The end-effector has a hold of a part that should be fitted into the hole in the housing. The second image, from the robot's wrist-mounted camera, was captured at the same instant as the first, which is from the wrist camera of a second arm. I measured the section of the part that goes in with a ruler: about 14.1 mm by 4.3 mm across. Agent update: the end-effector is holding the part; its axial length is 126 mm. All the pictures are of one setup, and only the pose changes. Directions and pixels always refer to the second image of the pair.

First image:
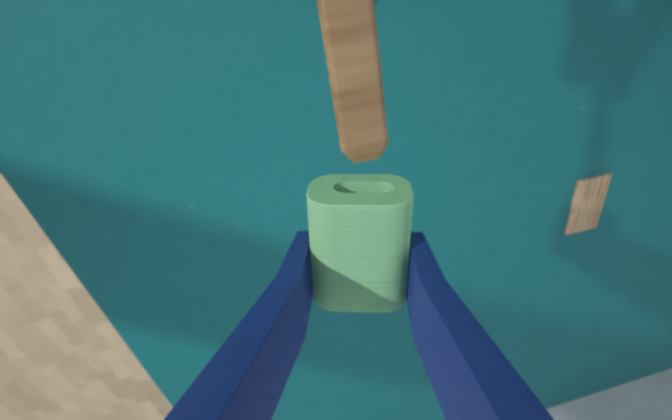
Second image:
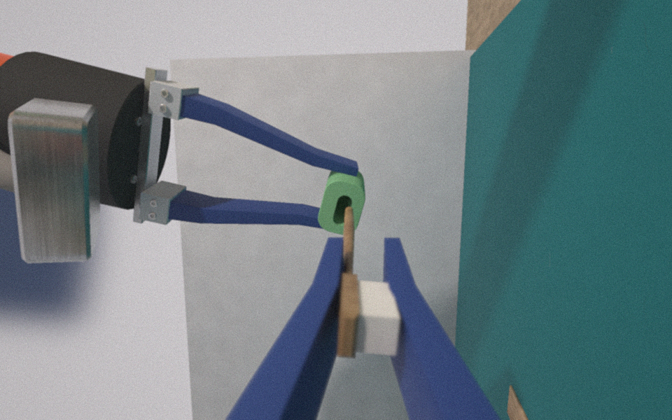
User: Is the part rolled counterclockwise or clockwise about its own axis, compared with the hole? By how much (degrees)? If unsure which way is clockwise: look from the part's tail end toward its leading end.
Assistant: counterclockwise, 10°

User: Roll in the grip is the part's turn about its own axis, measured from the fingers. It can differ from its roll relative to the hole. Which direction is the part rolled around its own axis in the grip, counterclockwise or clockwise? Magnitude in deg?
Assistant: clockwise, 5°

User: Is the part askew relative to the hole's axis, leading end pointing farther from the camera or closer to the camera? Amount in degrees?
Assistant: farther, 8°
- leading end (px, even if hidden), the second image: (348, 218)
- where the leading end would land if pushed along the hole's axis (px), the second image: (348, 213)
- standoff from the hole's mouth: 7.3 mm

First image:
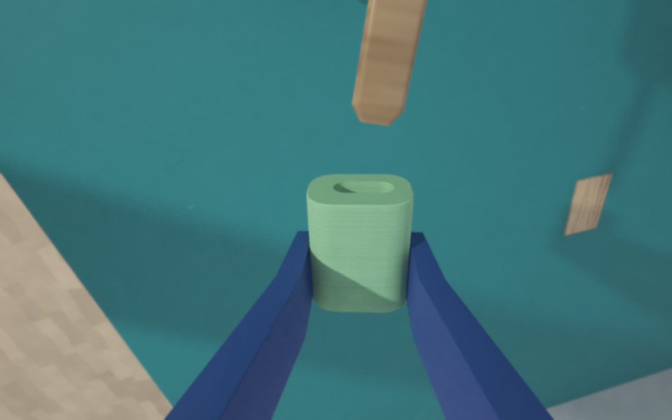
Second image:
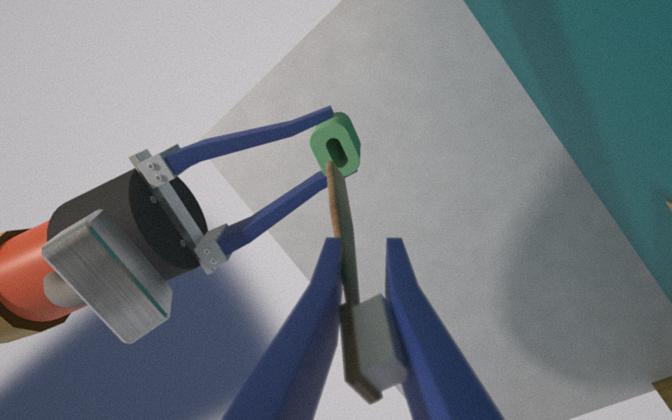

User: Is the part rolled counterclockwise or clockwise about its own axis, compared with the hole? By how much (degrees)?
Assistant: counterclockwise, 8°

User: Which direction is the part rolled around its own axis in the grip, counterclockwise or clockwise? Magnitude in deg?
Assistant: counterclockwise, 31°

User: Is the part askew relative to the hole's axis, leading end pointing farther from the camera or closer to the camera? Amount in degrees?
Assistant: closer, 5°
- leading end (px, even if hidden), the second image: (335, 168)
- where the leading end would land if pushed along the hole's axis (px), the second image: (337, 158)
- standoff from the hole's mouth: 19.4 mm

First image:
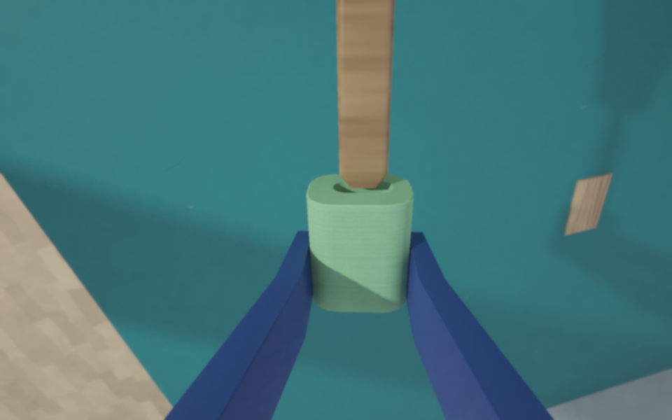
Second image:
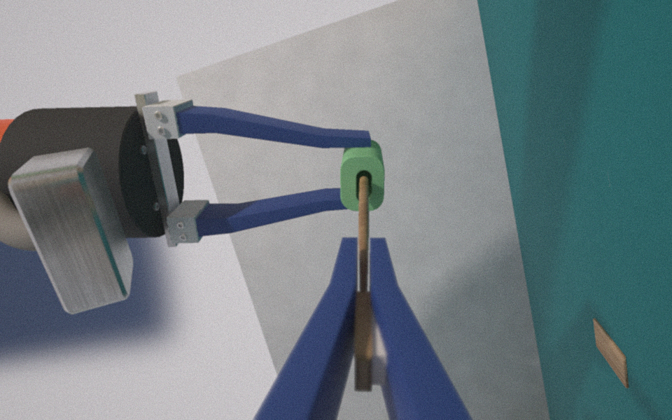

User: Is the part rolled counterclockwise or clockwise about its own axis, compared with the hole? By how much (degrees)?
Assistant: 0°

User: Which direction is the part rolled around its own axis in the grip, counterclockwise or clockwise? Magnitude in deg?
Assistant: 0°

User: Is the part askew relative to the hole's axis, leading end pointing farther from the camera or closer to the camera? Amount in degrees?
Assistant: 0°
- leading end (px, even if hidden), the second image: (363, 186)
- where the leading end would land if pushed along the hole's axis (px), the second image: (363, 186)
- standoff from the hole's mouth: 0.1 mm

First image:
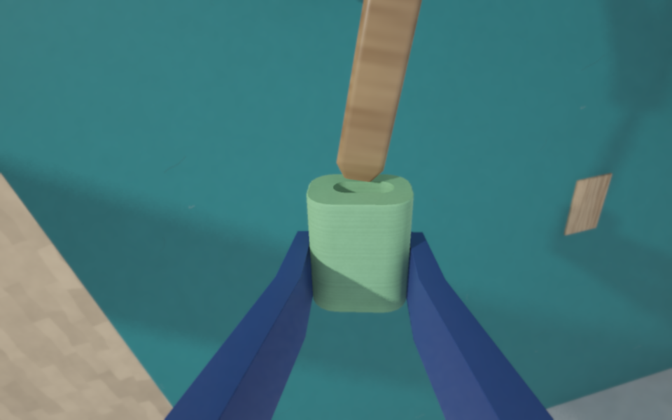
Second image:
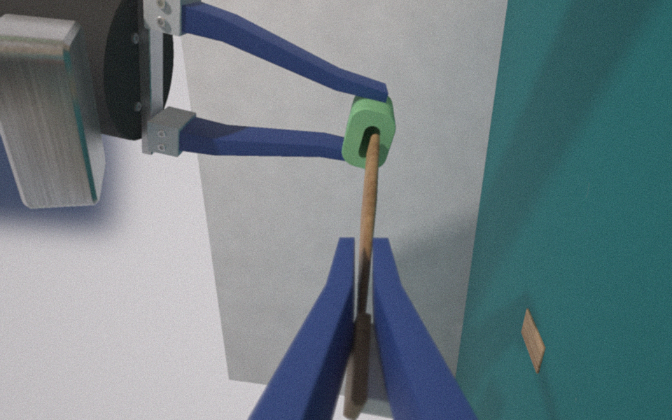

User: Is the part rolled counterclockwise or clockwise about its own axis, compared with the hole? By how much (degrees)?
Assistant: counterclockwise, 3°

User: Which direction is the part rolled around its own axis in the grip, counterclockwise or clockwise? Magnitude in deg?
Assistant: clockwise, 12°

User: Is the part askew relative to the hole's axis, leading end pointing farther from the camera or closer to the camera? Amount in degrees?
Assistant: closer, 10°
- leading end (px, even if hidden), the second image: (373, 142)
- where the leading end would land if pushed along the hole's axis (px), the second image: (373, 140)
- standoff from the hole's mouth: 2.0 mm
